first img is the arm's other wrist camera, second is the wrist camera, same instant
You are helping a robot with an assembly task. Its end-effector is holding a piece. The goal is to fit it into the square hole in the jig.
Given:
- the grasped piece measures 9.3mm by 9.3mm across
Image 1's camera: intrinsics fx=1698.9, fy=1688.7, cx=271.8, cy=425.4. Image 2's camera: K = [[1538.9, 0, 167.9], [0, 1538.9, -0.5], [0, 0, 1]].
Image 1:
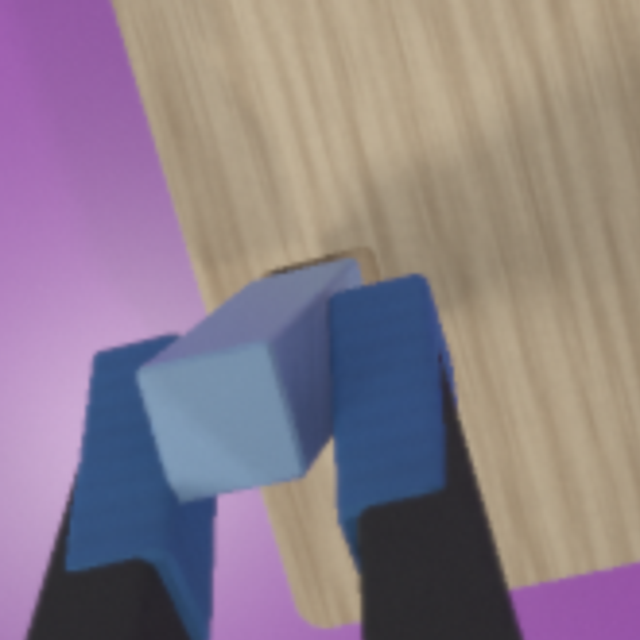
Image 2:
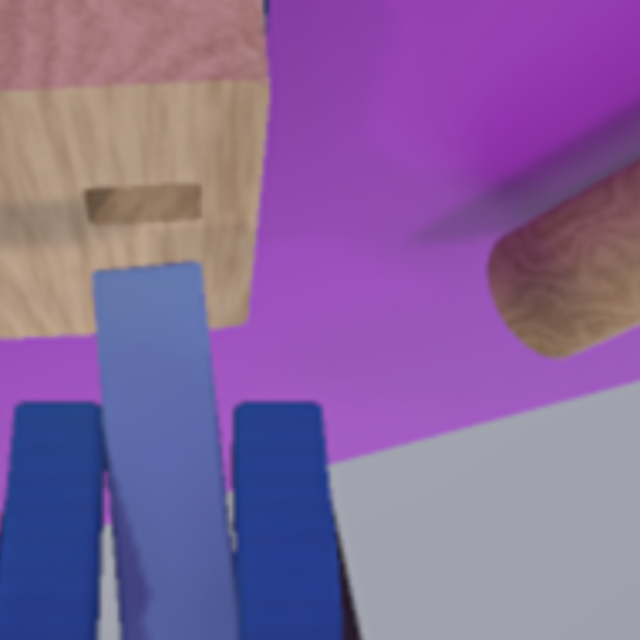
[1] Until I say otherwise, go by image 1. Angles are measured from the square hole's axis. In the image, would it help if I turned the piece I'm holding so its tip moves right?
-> No

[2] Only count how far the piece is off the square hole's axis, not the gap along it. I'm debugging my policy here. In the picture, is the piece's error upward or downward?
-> Upward
